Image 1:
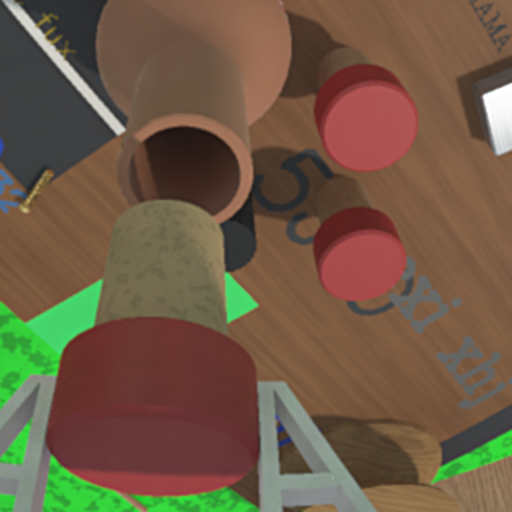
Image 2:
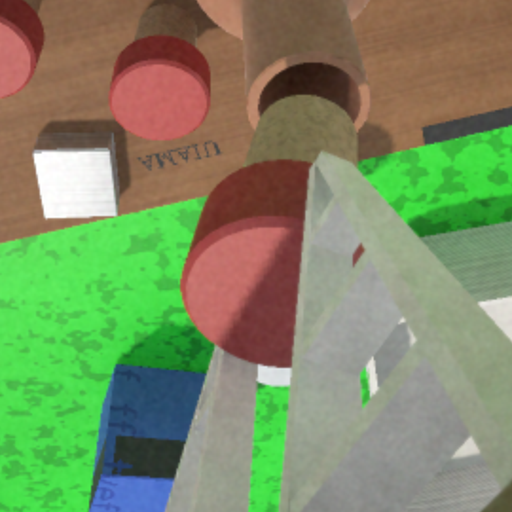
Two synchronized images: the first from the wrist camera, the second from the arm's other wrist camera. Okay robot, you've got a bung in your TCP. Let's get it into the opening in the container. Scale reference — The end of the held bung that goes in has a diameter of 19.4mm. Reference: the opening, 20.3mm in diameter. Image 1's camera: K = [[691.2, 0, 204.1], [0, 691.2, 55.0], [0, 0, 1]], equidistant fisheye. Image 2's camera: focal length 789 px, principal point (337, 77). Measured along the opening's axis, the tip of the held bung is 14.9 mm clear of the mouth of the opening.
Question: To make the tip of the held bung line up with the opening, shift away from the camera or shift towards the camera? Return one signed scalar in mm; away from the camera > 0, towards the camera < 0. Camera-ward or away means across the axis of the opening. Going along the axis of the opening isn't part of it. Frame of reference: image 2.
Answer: 3.8
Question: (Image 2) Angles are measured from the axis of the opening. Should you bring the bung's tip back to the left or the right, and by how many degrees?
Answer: The left, 10°
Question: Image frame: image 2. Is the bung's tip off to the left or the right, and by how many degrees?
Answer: The right, 10°
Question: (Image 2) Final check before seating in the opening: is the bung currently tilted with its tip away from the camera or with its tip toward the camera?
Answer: It is tilted with its tip 7° away from the camera.
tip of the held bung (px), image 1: (167, 239)
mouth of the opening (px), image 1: (184, 176)
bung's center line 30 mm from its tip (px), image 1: (156, 398)
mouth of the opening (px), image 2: (310, 105)
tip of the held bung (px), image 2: (306, 139)
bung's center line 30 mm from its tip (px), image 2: (287, 252)
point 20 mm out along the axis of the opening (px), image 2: (321, 172)
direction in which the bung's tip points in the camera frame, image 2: [0.05, -0.48, 0.88]
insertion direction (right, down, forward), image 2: [-0.13, -0.55, 0.82]
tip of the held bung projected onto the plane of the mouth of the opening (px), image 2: (298, 91)
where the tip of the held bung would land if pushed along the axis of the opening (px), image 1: (172, 192)
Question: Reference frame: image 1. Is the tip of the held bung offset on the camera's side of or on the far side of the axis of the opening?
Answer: far side
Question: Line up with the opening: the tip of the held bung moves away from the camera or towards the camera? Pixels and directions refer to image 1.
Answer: towards
